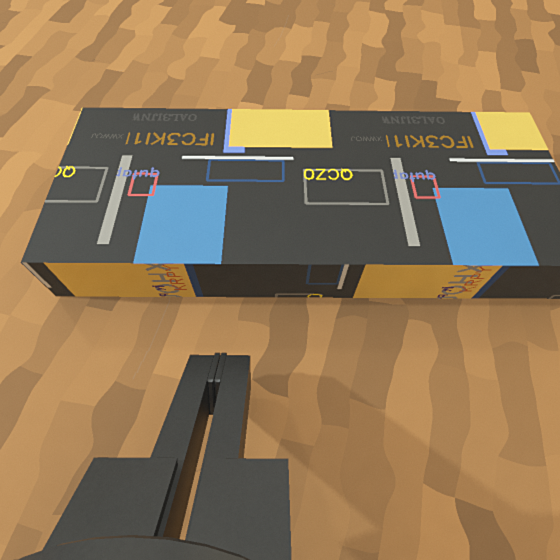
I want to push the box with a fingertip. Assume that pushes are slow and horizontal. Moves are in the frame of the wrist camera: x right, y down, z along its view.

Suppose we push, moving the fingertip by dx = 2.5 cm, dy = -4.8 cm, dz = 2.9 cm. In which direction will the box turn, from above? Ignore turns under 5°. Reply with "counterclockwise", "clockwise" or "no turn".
no turn
